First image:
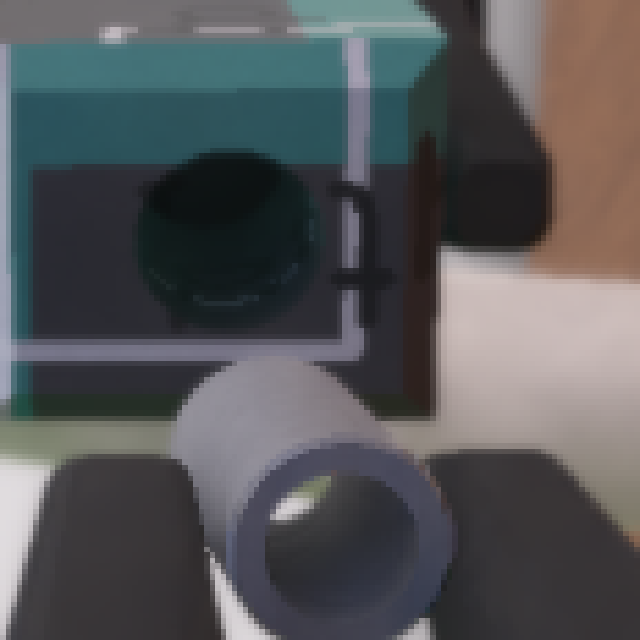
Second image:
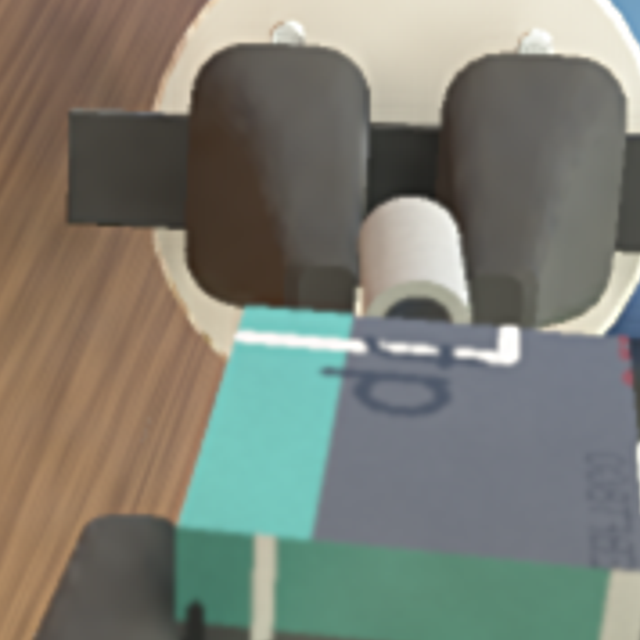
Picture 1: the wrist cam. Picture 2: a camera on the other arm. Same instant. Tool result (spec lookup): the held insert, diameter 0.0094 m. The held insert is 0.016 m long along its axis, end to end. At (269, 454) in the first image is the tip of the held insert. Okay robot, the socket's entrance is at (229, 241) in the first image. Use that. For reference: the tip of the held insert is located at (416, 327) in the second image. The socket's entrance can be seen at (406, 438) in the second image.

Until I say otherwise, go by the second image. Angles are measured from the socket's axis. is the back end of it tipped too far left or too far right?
left

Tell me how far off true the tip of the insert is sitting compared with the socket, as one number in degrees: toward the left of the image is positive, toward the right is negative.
-6.5°

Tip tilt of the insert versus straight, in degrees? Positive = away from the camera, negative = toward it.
+3.3°
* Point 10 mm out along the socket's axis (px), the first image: (240, 283)
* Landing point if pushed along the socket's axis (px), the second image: (397, 486)
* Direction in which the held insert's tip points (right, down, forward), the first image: [-0.05, -0.18, 0.98]
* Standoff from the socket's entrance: 26 mm
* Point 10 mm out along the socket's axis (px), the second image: (414, 374)

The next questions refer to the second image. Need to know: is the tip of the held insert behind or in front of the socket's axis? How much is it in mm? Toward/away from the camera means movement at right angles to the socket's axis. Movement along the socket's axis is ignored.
Behind, 4 mm

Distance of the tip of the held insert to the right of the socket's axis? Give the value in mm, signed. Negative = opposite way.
0

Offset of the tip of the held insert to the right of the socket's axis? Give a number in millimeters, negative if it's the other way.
0
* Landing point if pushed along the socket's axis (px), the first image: (235, 314)
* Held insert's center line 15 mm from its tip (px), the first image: (336, 541)
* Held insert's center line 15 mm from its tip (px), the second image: (408, 246)
